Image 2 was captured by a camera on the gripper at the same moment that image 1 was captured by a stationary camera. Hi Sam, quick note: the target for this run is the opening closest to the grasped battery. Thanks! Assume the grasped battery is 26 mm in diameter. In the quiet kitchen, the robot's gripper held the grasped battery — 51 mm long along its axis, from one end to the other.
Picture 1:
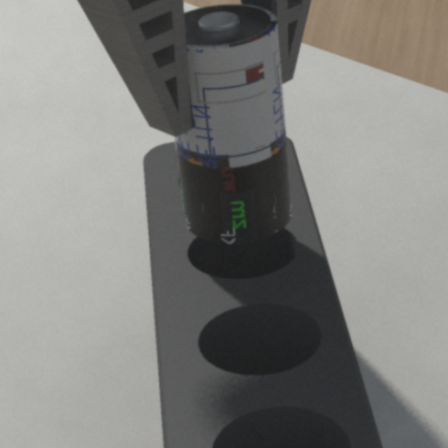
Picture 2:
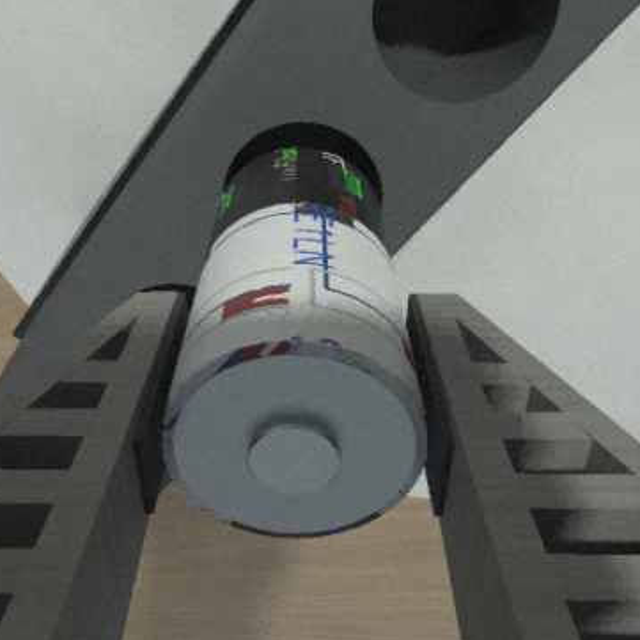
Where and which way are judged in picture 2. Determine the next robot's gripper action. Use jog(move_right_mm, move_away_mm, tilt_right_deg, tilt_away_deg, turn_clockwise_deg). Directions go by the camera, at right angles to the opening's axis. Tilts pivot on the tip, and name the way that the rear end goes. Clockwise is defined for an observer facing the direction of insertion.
jog(0.5, -0.2, 0, 0, 0)
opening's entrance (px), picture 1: x=242, y=248
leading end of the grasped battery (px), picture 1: x=238, y=216
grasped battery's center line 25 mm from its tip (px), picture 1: x=229, y=124
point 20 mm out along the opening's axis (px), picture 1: x=235, y=177
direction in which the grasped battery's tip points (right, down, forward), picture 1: [0.12, 0.87, 0.47]
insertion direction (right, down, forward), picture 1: [0.12, 0.87, 0.47]
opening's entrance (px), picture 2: x=302, y=200
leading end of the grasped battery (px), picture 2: x=299, y=226
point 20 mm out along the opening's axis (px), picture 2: x=302, y=257
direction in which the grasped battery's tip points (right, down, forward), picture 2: [0.02, -0.53, 0.85]
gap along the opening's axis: 9.4 mm
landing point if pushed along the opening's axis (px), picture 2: x=299, y=201
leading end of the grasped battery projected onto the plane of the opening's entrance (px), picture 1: x=241, y=249
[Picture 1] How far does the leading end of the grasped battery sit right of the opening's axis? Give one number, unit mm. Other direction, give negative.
-0.2
